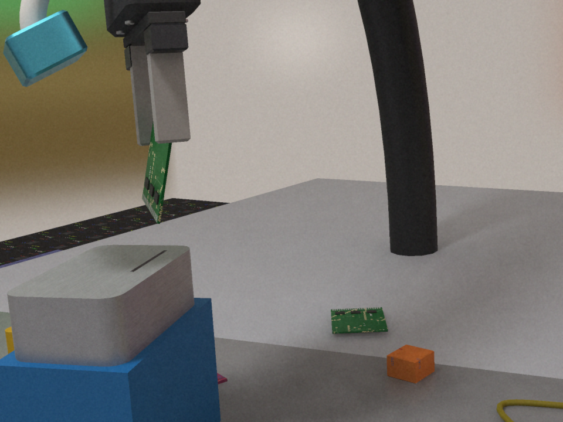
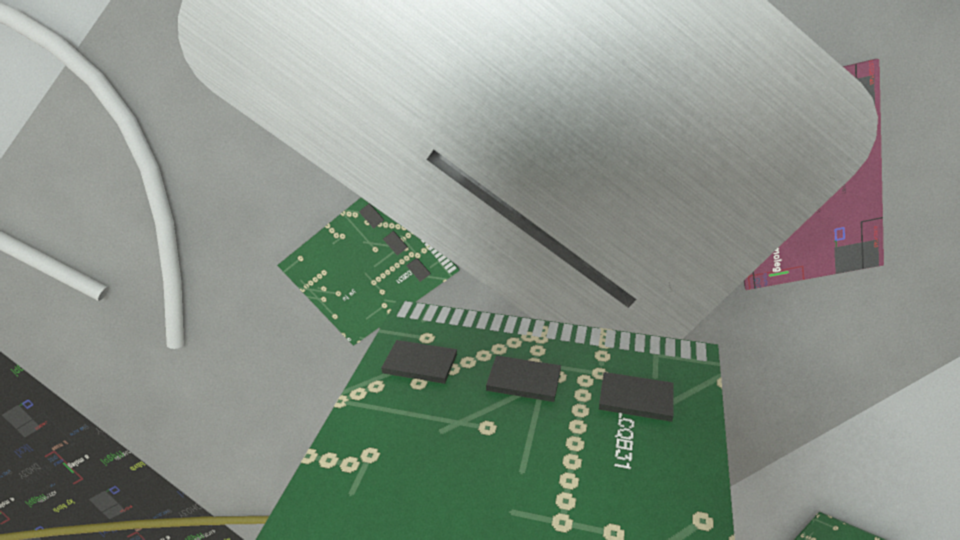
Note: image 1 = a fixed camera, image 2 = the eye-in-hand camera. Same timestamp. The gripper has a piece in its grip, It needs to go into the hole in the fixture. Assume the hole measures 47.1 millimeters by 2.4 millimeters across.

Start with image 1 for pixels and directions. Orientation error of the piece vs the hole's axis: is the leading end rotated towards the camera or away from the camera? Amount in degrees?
7° away

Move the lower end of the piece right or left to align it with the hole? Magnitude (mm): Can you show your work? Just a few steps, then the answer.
Leading end at (150,211), hole at (149,260)
Gap along the axis ≈ 28.4 mm
Pushed straight in, it lands at (154,258)
Its miss has a component of 5.6 px right
Scale that way ≈ 1.74 px/mm
Offset = 5.6 / 1.74 = 3.2 mm
Answer: 3.2 mm left

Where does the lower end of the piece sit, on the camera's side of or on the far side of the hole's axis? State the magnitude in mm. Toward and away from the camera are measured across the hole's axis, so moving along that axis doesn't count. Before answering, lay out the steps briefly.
Image 1: leading end at (150,211), hole at (149,260)
Image 2: leading end at (548,324), hole at (534,231)
Let g be the gap along the axis, d the offset away from image 1's camera, and s the offset to the right in image 1
s ≈ 3.2 mm
In image 1 it looks 28.4 mm out along the axis: 0.97 g + 0.24 d = 28.4
In image 2 it looks 2.8 mm across the axis (right is positive): 0.99 d - 0.16 s = 2.8
Solving: g = 28.5 mm, d = 3.3 mm
Answer: 3.3 mm to the far side

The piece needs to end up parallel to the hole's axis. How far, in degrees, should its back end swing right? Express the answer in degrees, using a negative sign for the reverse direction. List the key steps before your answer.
Leading end at (150,211)
30 mm back along its center line: (157,161)
If it were straight, that would be at (145,159)
The difference has a component of 11.7 px right
At about 1.78 px/mm, that's 11.7 / 1.78 = 6.6 mm
Its back end leans asin(6.6 / 30) = 13° that way, so its leading end points left
Answer: -13

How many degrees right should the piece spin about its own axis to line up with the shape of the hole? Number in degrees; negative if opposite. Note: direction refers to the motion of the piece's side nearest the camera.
-35

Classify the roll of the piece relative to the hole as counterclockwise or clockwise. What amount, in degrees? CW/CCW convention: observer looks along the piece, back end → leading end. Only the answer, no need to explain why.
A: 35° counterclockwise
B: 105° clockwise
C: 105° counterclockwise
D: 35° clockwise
A

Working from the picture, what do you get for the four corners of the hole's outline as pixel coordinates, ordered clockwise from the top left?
(129,271), (163,250), (167,250), (133,271)

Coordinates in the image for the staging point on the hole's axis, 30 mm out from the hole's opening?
(144,210)

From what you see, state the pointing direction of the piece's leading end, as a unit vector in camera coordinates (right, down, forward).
[-0.18, 0.95, 0.27]

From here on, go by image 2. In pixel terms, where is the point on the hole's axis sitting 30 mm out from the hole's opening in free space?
(530,304)

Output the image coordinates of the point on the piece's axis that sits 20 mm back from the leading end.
(522,429)

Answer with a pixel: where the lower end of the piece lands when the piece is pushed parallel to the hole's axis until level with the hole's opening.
(548,251)

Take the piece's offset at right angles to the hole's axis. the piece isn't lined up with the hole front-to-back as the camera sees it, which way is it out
back, away from the camera

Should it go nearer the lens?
Yes
